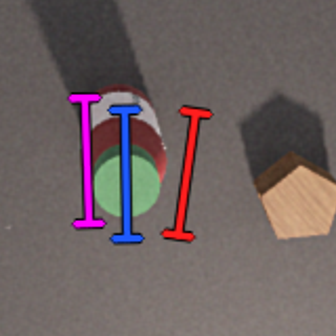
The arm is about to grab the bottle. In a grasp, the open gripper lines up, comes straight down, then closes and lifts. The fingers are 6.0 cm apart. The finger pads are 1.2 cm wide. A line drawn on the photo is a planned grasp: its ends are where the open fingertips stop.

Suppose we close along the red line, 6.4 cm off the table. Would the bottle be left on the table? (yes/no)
yes
